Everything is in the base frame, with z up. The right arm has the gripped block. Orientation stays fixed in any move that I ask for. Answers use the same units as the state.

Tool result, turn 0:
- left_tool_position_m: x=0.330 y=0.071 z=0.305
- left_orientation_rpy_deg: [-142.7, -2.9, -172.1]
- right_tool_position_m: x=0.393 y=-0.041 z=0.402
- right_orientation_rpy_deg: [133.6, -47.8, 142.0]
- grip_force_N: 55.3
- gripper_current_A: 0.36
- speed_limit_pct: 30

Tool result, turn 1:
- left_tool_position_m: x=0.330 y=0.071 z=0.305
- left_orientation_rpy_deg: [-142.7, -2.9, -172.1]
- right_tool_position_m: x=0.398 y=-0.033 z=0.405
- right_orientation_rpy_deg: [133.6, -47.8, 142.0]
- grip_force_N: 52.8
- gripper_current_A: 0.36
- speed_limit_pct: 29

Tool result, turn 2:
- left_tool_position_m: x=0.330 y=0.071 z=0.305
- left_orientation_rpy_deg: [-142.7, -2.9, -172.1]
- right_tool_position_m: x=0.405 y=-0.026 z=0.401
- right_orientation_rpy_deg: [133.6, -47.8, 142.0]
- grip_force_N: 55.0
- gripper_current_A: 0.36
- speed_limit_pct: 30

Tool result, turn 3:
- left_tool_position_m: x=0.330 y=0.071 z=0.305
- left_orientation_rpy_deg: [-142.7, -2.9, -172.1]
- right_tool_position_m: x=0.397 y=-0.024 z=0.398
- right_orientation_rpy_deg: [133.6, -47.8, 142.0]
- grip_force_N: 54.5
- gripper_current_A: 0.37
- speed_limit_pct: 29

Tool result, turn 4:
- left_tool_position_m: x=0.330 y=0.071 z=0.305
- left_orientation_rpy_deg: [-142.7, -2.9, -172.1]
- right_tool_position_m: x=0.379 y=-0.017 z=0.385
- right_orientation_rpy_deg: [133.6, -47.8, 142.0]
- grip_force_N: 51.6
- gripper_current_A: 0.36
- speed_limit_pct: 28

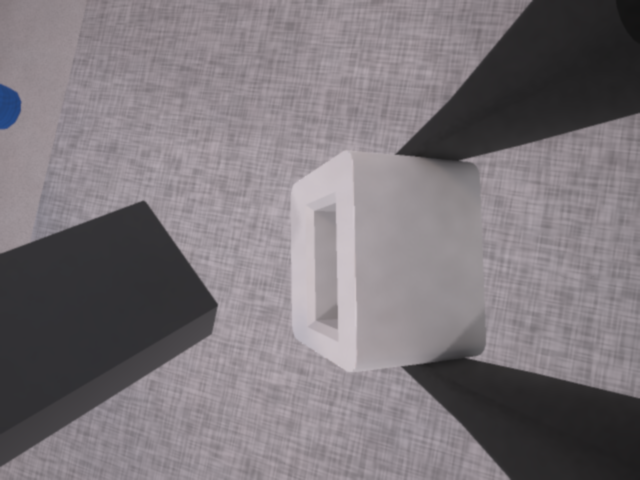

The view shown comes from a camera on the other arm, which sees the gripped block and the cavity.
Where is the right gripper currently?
x=0.379 y=-0.017 z=0.385
